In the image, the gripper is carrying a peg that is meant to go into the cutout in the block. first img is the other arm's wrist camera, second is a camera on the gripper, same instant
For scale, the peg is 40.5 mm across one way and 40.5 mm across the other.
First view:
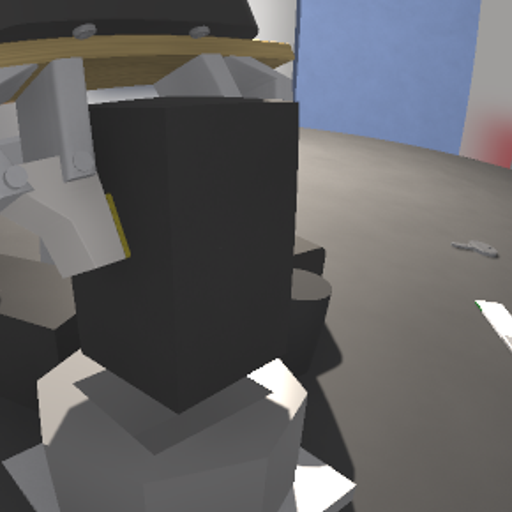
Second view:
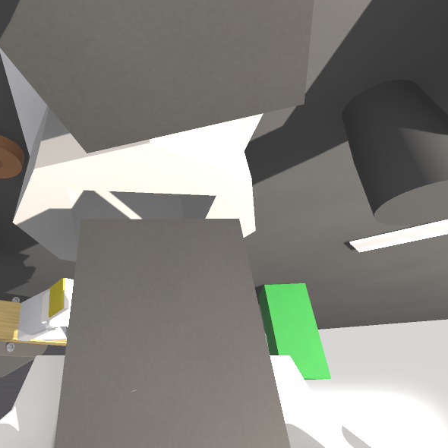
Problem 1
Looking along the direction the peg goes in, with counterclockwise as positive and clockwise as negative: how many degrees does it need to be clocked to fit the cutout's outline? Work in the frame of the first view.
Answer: -4°
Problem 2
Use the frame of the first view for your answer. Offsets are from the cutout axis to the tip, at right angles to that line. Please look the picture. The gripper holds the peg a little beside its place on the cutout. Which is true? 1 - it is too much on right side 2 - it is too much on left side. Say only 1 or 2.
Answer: 1
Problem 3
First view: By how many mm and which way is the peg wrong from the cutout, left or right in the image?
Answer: 3.9 mm right
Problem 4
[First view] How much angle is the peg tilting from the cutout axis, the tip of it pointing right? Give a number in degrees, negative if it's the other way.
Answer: 0
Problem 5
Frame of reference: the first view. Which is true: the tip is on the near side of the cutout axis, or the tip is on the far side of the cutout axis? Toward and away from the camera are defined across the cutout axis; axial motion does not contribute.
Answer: Far side
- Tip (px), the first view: (183, 352)
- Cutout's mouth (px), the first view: (170, 387)
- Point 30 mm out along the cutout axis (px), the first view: (165, 287)
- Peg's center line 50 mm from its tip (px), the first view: (176, 171)
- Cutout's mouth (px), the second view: (137, 228)
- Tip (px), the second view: (156, 252)
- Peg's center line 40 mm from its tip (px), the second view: (163, 415)
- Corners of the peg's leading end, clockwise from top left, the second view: (81, 219), (239, 218), (210, 276), (96, 276)
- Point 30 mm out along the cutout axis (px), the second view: (138, 328)
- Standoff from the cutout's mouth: 8.6 mm
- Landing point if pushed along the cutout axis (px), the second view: (155, 227)
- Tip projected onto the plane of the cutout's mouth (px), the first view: (184, 378)
